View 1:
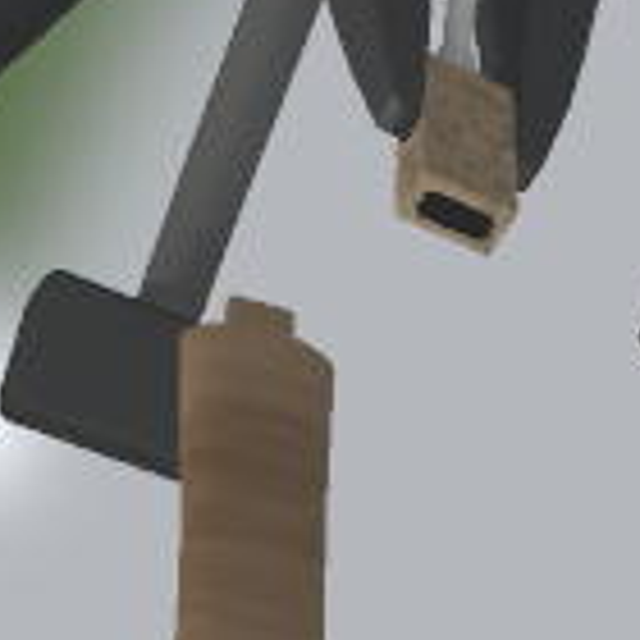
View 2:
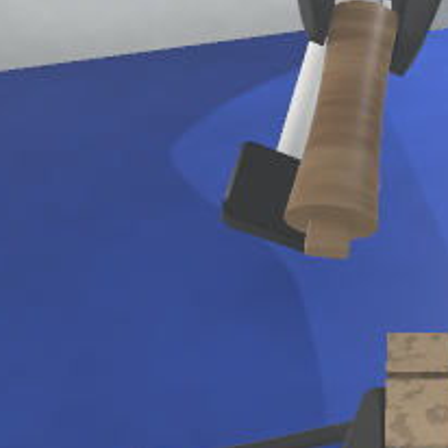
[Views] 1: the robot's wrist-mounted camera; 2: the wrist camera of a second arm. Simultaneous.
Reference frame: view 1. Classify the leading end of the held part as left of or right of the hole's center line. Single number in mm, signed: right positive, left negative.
-20
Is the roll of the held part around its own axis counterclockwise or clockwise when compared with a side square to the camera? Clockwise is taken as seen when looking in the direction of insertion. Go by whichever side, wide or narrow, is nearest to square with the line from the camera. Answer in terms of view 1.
clockwise
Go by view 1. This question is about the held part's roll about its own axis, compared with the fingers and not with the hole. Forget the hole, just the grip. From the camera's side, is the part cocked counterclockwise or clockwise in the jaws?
clockwise
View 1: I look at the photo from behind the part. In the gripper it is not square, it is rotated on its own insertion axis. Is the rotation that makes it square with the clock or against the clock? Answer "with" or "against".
against
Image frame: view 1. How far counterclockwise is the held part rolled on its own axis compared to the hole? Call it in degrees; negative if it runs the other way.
6.0
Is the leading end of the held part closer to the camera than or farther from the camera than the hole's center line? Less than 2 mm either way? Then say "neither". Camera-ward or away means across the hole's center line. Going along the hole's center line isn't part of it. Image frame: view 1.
farther
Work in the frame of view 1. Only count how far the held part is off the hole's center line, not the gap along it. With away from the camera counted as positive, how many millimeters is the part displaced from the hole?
6 mm
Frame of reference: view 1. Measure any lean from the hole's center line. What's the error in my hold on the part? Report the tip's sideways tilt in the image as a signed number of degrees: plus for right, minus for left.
-3.0°
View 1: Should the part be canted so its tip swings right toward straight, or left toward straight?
Right
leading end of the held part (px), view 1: (259, 310)
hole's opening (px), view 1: (456, 216)
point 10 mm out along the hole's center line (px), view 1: (456, 277)
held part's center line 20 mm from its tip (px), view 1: (256, 441)
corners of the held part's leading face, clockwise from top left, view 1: (228, 292), (296, 311), (289, 328), (222, 310)
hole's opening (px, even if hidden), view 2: (419, 341)
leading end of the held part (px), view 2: (326, 252)
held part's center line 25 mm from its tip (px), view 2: (341, 161)
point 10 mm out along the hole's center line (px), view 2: (418, 299)
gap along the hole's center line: 8 mm
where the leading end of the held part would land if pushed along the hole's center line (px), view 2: (322, 289)
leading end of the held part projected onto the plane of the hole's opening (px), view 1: (264, 261)
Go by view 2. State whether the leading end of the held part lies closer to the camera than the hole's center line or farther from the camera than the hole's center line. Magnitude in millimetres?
13 mm closer
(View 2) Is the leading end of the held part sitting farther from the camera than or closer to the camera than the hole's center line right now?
closer
